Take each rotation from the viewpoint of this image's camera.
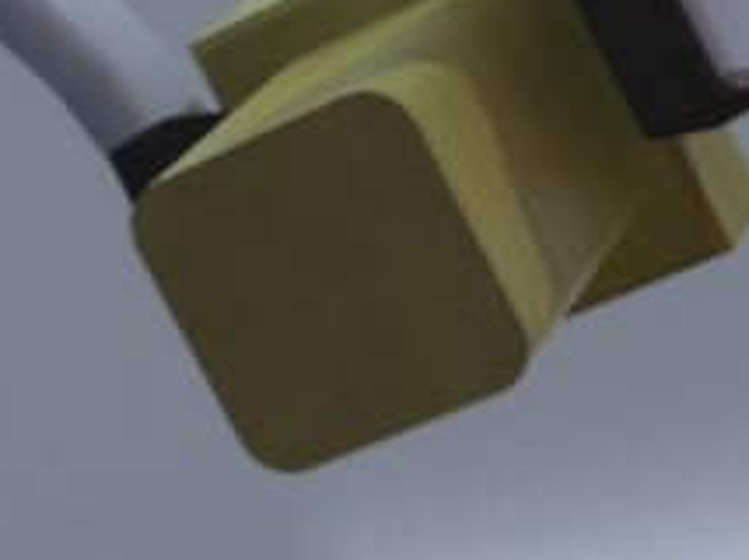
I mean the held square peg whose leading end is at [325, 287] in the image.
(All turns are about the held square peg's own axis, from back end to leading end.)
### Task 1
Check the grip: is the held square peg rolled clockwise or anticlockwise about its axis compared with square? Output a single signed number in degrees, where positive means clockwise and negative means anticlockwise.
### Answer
5
